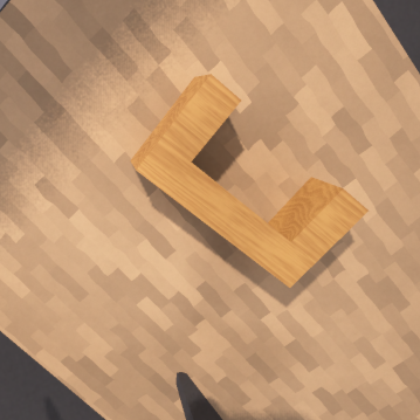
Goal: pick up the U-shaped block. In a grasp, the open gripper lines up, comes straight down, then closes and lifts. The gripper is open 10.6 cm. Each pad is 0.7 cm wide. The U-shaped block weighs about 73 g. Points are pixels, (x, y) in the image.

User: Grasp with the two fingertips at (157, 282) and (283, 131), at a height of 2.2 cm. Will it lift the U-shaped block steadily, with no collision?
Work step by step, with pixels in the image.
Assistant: Way in: clear.
The fingers overlap it by 1.1 cm from their tips.
Width at the pads: 1.9 cm
Once gripped, the pads press on it head-on.
Weight: about 73 g
Center of mass: (234, 194), 1.1 cm horizontally from the middle of where it's gripped
The pads can hold that.
Answer: Yes.
